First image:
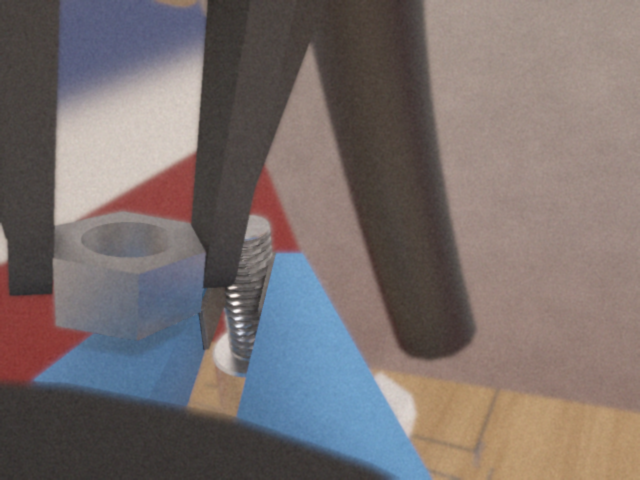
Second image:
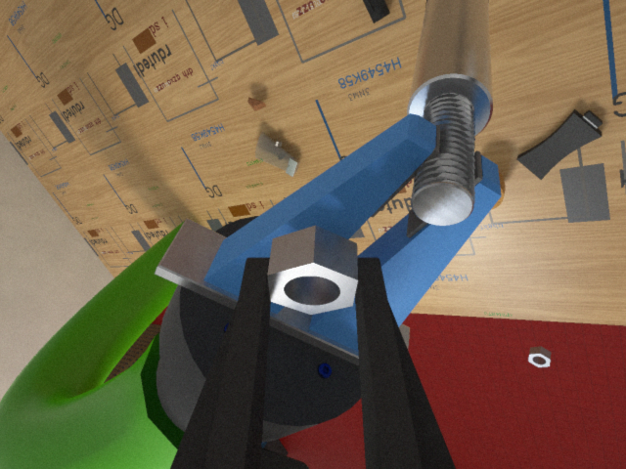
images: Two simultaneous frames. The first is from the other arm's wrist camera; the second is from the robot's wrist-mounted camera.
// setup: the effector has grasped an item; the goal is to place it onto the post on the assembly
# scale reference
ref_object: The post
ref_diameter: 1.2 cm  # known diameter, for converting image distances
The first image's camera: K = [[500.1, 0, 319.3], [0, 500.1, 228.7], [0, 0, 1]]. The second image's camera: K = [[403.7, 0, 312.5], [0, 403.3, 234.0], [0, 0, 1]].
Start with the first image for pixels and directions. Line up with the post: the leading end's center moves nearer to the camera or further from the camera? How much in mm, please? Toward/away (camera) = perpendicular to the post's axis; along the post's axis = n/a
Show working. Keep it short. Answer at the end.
The first image: leading end at [128, 300], post at [242, 225]
The second image: leading end at [314, 254], post at [441, 206]
Let g be the gap along the axis, d the offset away from the first image's camera, and s the offset to the right in the first image
s ≈ -20.8 mm
In the first image it looks -9.5 mm out along the axis: 0.91 g + 0.42 d + 0.05 s = -9.5
In the second image it looks 12.8 mm out along the axis: 0.71 g - 0.66 d + 0.24 s = 12.8
Solving: g = 2.1 mm, d = -24.7 mm
So: Further, 24.7 mm

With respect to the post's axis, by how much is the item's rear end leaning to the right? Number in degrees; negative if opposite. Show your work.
Leading end at [128, 300]
10 mm back along its center line: [129, 239]
If it were straight, that would be at [114, 241]
The difference has a component of 14.6 px to the right
At about 7.48 px/mm, that's 14.6 / 7.48 = 2.0 mm
Its rear end leans asin(2.0 / 10) = 12° that way, so its leading end points to the left
So: +12

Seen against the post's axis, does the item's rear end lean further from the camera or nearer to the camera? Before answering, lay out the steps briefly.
Leading end at [128, 300]
10 mm back along its center line: [129, 239]
If it were straight, that would be at [114, 241]
The difference has a component of 0.9 px further from the camera
At about 3.04 px/mm, that's 0.9 / 3.04 = 0.3 mm
Its rear end leans asin(0.3 / 10) = 2° that way, so its leading end points nearer to the camera
So: Further

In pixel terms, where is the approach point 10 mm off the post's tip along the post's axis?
[237, 179]

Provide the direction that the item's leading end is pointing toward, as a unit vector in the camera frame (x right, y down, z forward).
[-0.15, 0.92, 0.35]

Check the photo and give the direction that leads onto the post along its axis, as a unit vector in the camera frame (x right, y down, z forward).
[0.03, 0.90, 0.44]

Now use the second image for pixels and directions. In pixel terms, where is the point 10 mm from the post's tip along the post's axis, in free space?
[438, 246]

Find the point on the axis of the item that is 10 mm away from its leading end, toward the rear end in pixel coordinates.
[312, 290]

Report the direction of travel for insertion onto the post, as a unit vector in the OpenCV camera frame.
[0.25, -0.75, 0.61]

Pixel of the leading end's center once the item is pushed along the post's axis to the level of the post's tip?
[316, 247]

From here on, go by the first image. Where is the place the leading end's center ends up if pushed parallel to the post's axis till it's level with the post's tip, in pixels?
[131, 311]

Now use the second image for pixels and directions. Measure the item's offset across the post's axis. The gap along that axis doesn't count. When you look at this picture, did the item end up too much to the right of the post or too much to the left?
left

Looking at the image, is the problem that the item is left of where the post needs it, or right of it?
It's left of it.
